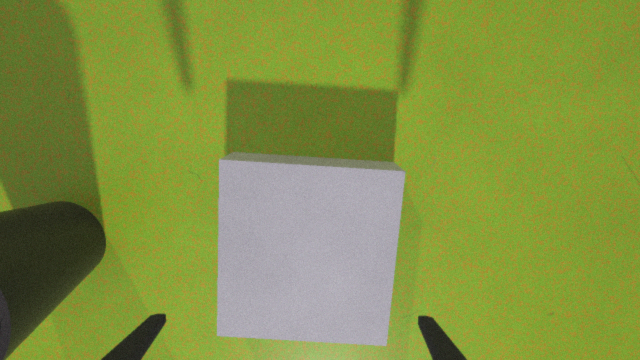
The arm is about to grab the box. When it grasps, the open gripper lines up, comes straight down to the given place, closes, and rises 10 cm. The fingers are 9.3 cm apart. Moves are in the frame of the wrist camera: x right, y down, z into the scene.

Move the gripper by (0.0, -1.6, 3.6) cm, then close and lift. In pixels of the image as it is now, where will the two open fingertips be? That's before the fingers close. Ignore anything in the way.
(196, 255) and (397, 257)

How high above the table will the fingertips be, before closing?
2.8 cm

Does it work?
No

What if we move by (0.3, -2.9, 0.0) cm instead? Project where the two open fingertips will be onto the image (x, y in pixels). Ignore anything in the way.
(174, 239) and (426, 241)

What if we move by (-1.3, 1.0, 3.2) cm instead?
(166, 313) and (371, 315)
